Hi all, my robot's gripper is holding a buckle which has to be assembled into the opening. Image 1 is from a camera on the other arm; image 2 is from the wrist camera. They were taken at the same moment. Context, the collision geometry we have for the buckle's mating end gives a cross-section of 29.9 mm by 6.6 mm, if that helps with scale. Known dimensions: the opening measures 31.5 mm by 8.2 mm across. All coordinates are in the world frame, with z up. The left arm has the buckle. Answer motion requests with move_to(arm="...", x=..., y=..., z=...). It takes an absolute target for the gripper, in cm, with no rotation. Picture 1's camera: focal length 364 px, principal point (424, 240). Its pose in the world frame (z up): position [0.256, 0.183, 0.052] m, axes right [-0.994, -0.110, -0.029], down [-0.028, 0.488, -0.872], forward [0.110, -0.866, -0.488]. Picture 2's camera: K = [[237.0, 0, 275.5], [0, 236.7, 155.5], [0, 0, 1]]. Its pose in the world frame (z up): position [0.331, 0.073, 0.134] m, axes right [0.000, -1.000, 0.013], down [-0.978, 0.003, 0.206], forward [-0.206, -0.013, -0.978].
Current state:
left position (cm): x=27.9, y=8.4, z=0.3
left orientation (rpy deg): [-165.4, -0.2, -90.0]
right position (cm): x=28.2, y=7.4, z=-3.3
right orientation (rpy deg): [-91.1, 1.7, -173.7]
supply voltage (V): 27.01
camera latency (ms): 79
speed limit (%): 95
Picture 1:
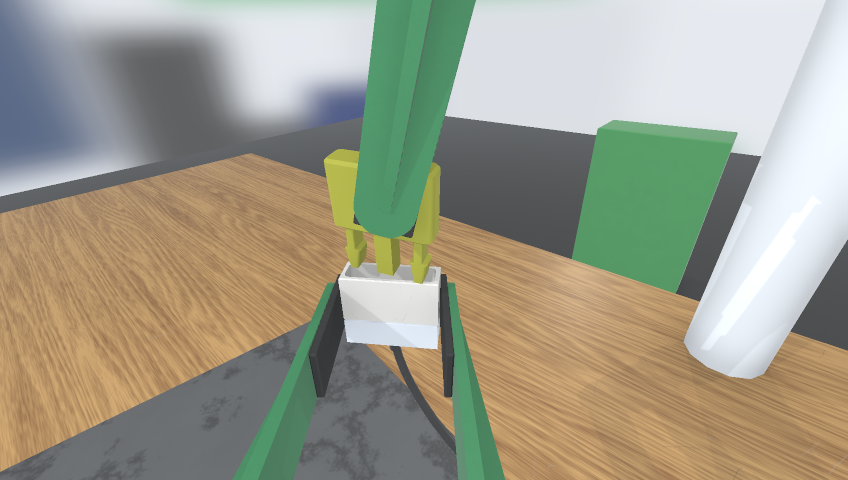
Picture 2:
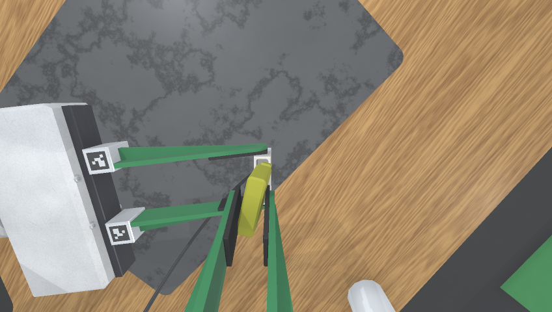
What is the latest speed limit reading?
95%

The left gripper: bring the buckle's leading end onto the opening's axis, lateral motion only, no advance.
move_to(arm="left", x=27.8, y=8.4, z=0.3)
